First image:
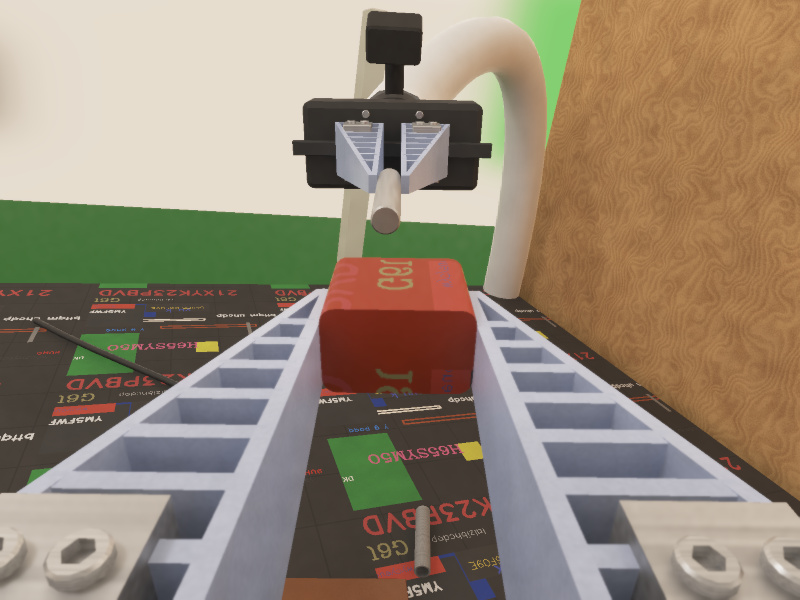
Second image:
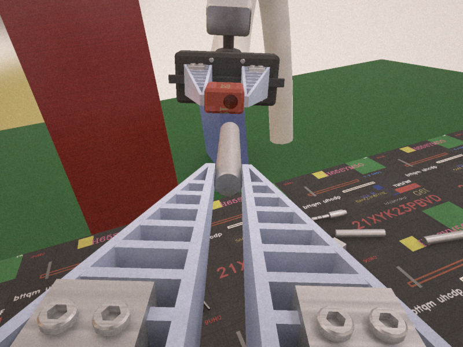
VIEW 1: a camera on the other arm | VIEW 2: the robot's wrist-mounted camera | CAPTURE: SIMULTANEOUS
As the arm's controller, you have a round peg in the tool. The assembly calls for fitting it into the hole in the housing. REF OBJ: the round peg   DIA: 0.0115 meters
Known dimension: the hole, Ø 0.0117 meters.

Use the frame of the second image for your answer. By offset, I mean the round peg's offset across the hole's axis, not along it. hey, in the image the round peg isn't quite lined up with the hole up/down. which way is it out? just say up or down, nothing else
down

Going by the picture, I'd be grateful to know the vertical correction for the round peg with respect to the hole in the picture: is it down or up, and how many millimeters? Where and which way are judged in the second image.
Up, 1.9 mm

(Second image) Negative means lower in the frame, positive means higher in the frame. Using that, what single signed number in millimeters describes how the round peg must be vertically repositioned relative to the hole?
+1.9 mm
